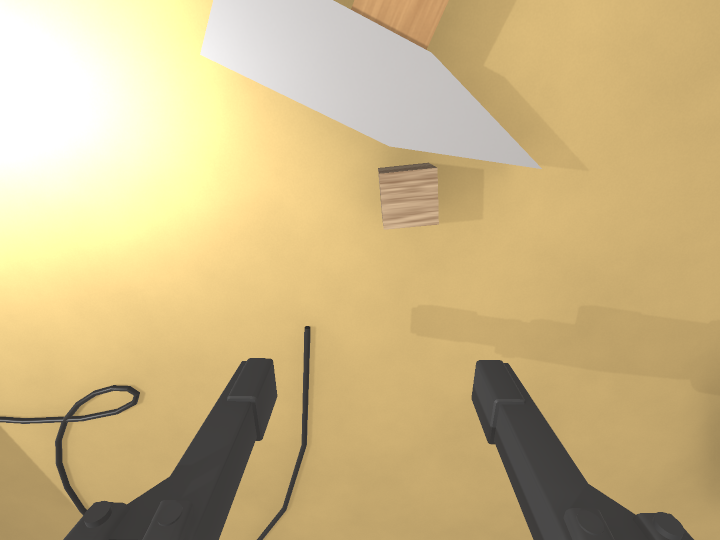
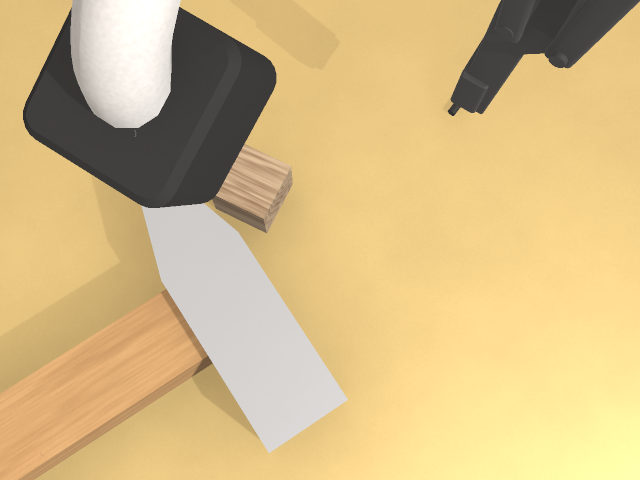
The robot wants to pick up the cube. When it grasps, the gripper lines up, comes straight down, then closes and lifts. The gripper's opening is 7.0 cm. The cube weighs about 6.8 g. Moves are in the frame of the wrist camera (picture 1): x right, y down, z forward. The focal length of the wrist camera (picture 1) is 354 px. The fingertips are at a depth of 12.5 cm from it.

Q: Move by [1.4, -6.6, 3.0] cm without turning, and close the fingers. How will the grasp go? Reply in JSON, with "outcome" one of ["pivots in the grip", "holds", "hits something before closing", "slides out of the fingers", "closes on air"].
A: {"outcome": "holds"}

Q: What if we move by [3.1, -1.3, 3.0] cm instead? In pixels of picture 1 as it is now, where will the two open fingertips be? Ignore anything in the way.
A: [361, 328] and [522, 329]

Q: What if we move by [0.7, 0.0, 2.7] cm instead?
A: [307, 358] and [469, 360]

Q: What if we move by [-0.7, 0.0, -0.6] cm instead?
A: [252, 383] and [459, 385]

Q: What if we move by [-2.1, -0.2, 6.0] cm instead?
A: [263, 339] and [396, 339]

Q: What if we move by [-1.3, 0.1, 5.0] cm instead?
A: [273, 349] and [414, 350]

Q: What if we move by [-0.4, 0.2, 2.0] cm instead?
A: [277, 367] and [447, 368]
